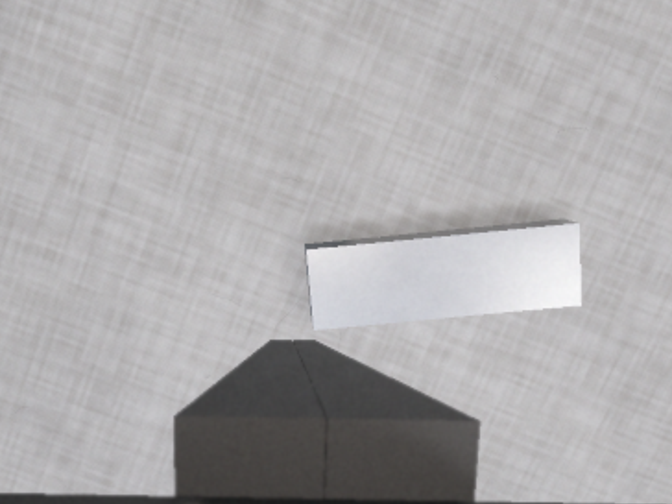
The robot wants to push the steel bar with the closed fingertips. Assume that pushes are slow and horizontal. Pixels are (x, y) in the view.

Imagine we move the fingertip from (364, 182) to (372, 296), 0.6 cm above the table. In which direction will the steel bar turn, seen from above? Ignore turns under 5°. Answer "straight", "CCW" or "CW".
CCW
